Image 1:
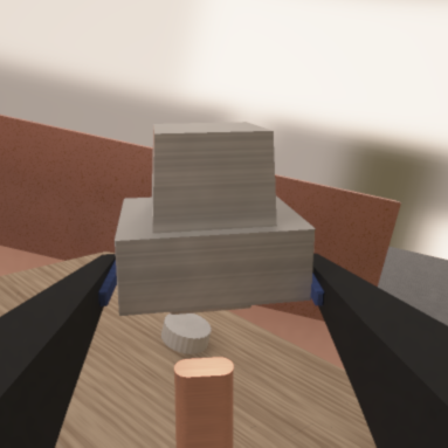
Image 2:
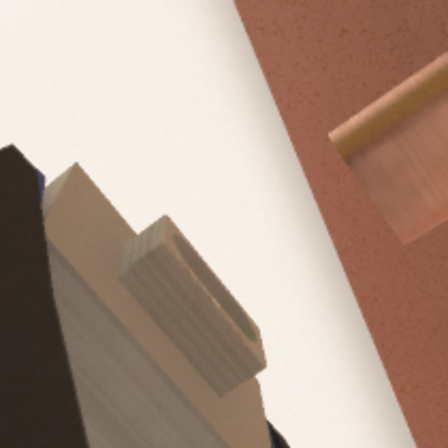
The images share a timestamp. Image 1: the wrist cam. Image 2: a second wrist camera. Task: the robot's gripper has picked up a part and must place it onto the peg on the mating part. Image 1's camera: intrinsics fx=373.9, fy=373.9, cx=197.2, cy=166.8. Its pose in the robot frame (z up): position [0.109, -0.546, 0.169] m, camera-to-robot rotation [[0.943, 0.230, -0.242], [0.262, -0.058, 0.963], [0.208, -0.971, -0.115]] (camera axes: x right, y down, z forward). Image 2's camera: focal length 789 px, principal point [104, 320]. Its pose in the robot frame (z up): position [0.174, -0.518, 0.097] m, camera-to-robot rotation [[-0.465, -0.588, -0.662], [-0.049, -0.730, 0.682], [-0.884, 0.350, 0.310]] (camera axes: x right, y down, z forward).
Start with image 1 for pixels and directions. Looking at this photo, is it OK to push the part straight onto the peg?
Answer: Not yet. Tilt the part's back end 4.2° away from the camera, pivoting on its leading end. Roll it 3.2° clockwise, as seen from its back end. Move the part 1.4 mm left and 2.7 mm away from the camera. Then guide it straight on.
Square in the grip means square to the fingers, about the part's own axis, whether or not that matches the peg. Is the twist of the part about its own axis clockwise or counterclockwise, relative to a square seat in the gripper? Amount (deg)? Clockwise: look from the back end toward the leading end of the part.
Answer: counterclockwise, 8.0°
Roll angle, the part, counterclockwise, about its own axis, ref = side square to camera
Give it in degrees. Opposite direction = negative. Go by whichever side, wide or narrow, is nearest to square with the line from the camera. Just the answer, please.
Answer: 8.6
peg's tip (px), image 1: [204, 366]
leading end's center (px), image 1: [207, 299]
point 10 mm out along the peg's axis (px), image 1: [203, 338]
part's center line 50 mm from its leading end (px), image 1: [207, 138]
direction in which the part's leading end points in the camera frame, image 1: [0.01, 0.98, 0.21]
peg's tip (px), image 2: [367, 190]
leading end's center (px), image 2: [215, 288]
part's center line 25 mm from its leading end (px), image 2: [85, 379]
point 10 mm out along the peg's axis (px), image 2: [304, 231]
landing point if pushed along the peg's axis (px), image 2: [366, 190]
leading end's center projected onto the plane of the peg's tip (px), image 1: [208, 372]
